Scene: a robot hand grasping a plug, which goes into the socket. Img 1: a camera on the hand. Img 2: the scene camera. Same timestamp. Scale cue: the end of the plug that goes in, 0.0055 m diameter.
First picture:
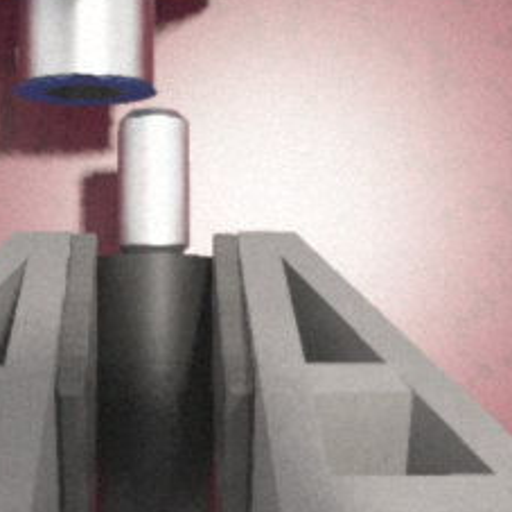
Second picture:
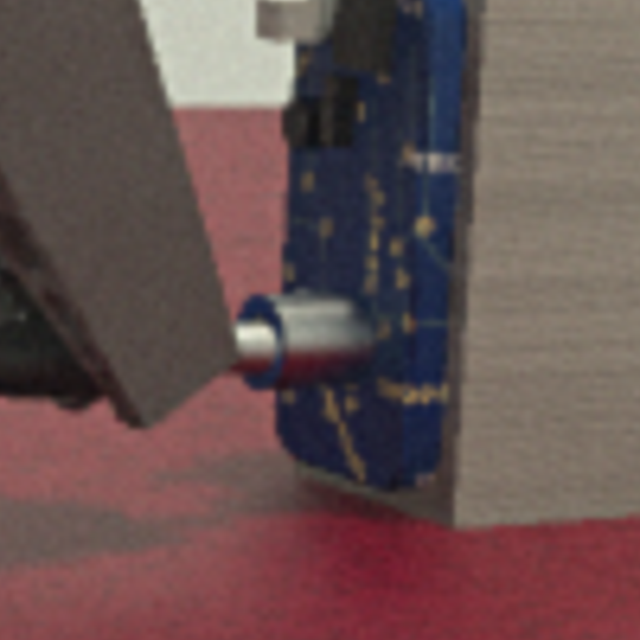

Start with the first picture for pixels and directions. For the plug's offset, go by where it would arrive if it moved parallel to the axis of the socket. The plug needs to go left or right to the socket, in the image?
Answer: Left
